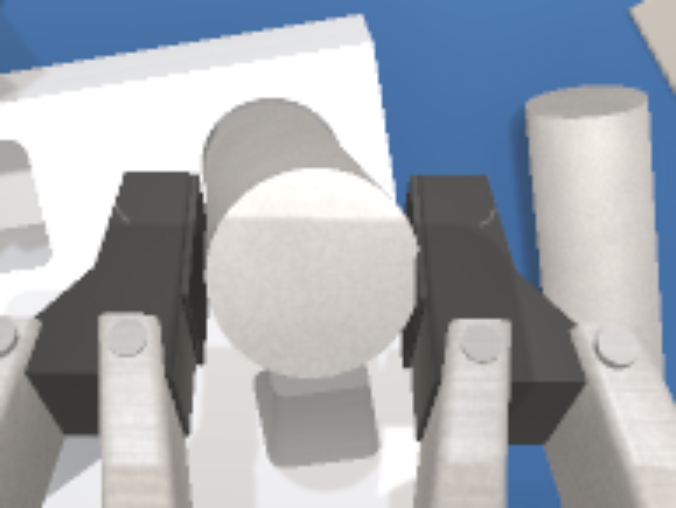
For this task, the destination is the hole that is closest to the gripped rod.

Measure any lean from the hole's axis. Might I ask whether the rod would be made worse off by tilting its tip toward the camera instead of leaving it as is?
No
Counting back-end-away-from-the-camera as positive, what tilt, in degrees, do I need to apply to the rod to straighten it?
8.4 degrees
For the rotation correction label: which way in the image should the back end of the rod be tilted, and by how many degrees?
Left, 5.3°
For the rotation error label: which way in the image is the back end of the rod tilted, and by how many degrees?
Right, 5.3°
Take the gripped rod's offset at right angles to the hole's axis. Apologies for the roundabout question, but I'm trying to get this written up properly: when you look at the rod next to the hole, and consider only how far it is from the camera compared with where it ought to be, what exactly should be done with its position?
Move it farther from the camera
